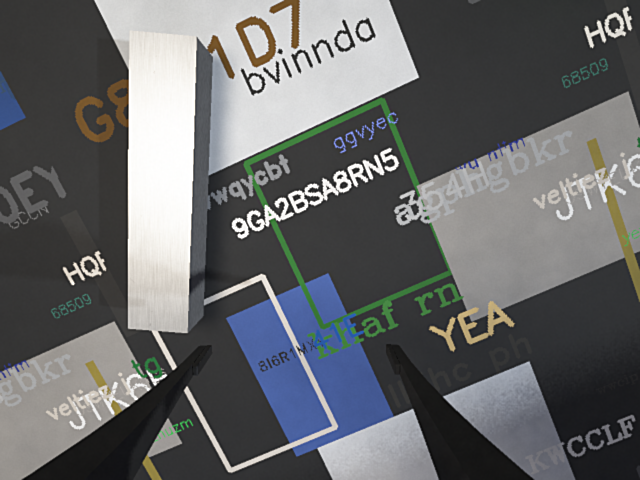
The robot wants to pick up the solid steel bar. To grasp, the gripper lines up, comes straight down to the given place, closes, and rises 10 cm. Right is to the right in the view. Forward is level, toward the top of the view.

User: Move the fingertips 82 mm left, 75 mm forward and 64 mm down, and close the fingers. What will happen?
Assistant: It's held firmly, and lifts cleanly.

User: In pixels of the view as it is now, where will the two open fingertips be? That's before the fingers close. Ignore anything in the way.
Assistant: [108, 190] and [240, 189]

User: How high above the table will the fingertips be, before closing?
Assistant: 10 mm

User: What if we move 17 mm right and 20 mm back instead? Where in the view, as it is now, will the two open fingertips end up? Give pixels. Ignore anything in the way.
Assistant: [249, 387] and [419, 387]
